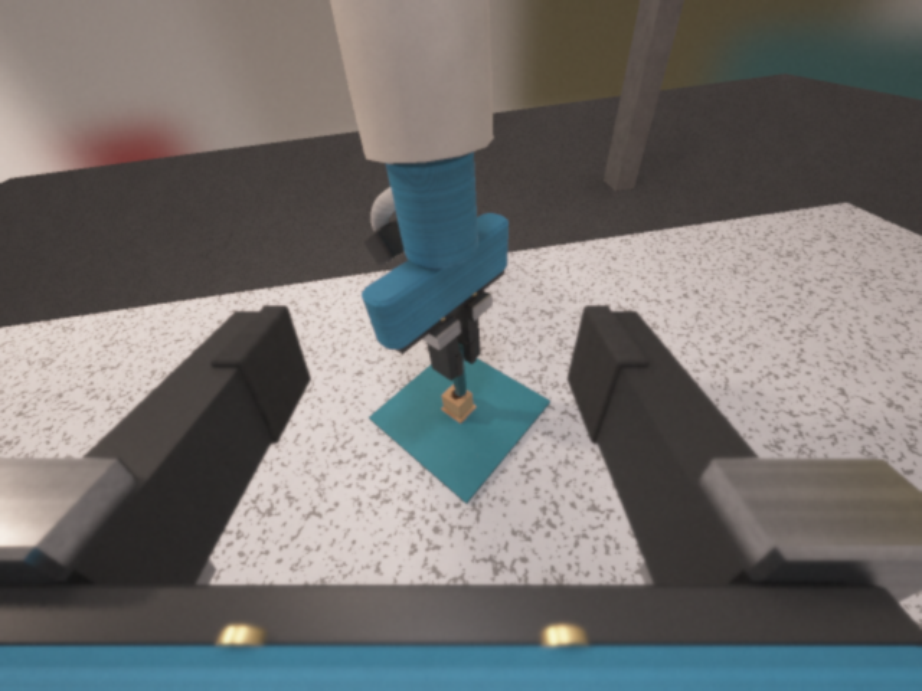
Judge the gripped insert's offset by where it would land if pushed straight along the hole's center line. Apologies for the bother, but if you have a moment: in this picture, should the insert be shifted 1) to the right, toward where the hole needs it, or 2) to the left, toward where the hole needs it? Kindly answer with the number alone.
2
